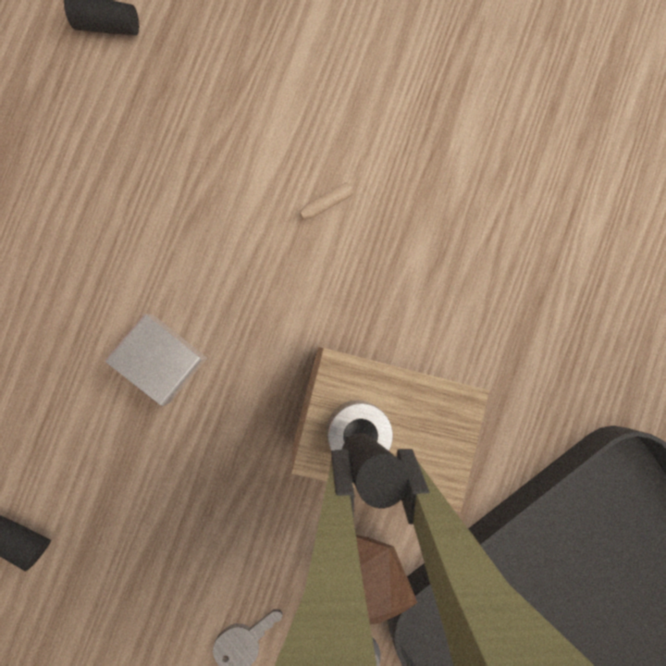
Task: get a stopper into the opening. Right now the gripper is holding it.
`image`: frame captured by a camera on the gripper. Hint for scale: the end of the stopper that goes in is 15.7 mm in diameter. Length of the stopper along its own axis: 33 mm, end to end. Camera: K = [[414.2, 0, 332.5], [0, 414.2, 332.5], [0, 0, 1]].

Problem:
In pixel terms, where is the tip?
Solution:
(359, 451)

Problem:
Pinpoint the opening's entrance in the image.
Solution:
(360, 436)

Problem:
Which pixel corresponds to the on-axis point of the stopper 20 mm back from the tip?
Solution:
(372, 468)

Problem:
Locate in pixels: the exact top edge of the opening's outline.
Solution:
(360, 418)

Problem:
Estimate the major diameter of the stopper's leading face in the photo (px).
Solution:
37

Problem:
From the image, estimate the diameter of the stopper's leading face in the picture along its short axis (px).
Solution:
35

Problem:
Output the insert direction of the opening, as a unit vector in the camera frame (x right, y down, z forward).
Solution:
[-0.09, 0.02, 1.00]

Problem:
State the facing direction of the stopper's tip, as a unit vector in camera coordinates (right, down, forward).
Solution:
[-0.16, 0.00, 0.99]

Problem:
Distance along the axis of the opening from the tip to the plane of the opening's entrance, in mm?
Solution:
24 mm

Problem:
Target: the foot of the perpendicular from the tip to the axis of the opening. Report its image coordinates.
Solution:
(370, 450)

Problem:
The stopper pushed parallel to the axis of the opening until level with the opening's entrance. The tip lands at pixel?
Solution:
(351, 436)

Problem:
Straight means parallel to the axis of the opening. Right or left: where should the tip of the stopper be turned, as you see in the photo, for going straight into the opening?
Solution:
right

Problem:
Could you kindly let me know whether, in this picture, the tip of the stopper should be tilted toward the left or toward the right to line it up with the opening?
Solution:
The tip should be tilted toward the right.
